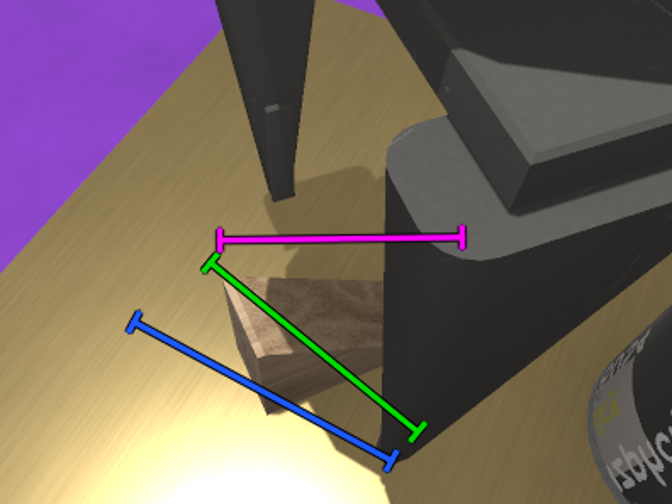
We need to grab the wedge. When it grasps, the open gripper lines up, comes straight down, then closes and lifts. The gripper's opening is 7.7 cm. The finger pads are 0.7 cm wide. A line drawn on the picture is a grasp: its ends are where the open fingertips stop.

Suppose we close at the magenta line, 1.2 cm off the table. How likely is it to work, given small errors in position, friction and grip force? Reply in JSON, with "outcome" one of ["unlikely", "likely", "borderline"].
{"outcome": "unlikely"}
